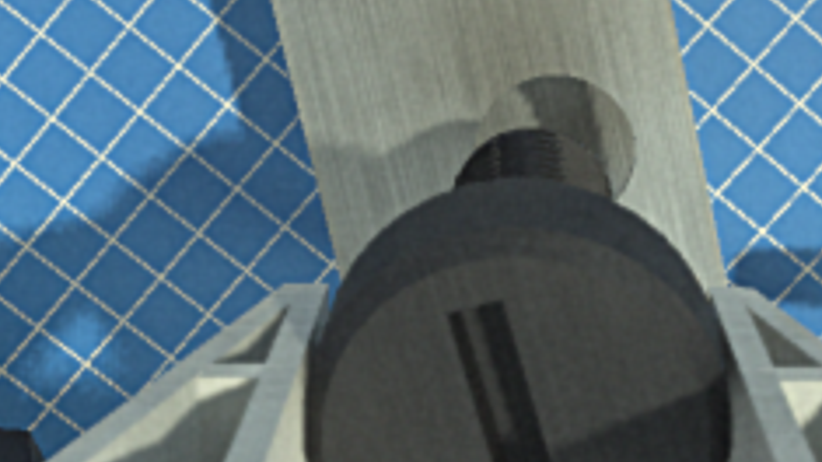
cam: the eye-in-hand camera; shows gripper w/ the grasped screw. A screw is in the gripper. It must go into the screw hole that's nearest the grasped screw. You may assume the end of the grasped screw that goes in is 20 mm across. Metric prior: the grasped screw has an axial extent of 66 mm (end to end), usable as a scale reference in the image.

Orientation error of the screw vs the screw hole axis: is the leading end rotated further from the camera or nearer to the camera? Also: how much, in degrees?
0.2 degrees nearer

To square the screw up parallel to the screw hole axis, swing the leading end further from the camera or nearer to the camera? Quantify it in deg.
0.2 degrees further

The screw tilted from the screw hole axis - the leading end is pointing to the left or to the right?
right

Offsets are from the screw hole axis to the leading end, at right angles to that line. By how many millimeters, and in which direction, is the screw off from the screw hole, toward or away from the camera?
1 mm toward the camera

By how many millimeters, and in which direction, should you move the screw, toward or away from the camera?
1 mm away from the camera

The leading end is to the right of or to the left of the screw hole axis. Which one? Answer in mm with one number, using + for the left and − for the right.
3

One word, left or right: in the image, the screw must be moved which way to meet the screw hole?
right
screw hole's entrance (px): (554, 152)
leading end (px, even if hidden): (532, 202)
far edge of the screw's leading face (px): (537, 273)
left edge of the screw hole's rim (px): (474, 157)
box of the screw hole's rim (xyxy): [474, 75, 635, 229]
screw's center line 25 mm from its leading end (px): (527, 275)
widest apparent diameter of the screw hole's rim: 161 px
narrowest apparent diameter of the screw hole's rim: 154 px
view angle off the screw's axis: 18.4 degrees
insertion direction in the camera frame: [-0.01, -0.23, 0.97]
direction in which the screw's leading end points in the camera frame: [0.02, -0.23, 0.97]
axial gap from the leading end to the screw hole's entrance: 24 mm
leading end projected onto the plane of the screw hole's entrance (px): (530, 146)
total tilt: 2.0 degrees
